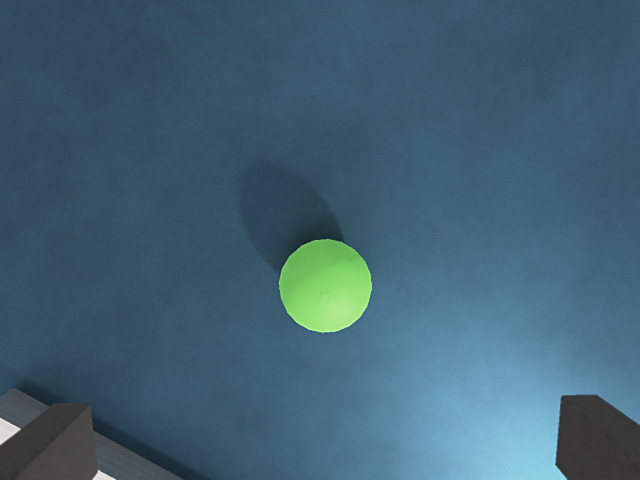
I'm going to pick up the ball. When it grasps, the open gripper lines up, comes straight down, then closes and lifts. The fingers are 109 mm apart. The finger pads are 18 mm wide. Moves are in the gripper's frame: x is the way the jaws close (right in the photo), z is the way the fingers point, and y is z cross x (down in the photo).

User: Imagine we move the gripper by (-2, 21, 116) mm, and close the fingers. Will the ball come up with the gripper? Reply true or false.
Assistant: false

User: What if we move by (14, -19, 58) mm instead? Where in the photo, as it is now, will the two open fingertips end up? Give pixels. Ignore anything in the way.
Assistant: (214, 290) and (507, 284)
